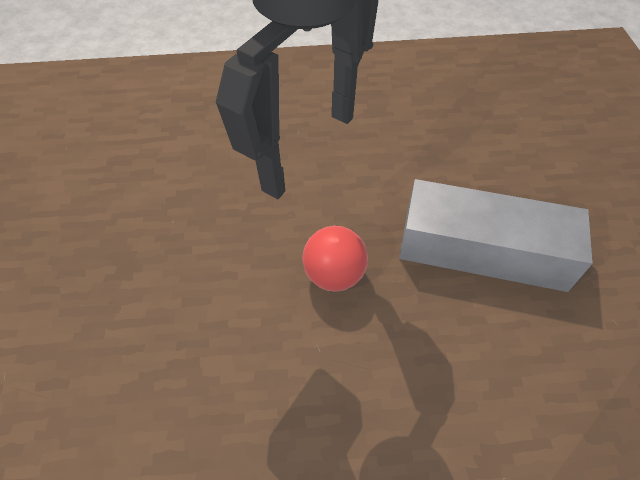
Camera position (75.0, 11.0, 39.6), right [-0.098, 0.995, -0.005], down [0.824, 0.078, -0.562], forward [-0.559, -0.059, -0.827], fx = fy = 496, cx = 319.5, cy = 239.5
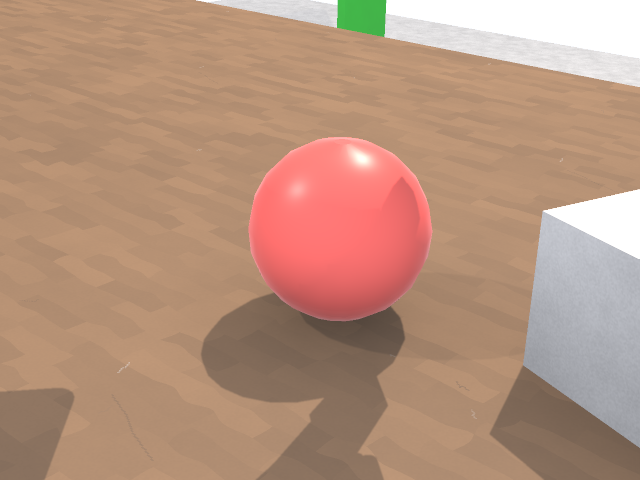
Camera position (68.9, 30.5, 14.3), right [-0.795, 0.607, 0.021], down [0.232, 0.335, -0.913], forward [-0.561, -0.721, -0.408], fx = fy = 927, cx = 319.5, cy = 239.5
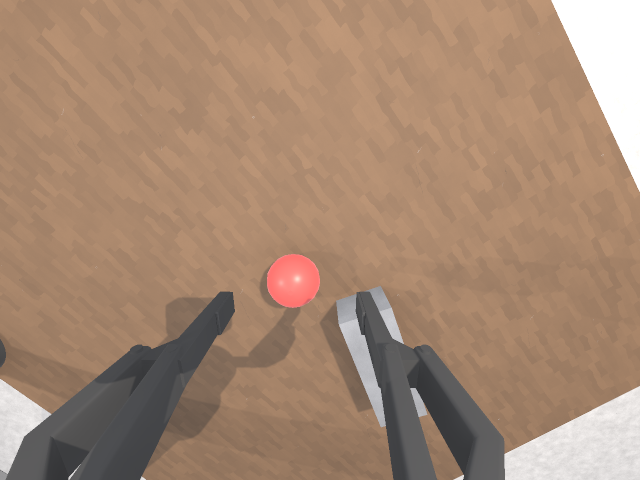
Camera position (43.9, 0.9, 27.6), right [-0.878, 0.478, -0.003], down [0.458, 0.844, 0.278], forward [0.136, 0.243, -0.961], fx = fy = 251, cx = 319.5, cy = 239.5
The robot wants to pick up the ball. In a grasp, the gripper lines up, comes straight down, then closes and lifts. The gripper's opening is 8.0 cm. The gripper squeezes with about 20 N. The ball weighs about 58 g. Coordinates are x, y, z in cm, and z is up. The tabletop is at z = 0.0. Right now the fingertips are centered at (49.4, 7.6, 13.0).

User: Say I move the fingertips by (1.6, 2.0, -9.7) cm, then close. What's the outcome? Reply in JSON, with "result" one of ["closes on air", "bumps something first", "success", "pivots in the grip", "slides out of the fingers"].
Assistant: {"result": "success"}

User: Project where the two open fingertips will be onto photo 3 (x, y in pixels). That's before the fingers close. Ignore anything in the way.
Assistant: (262, 275) and (338, 275)
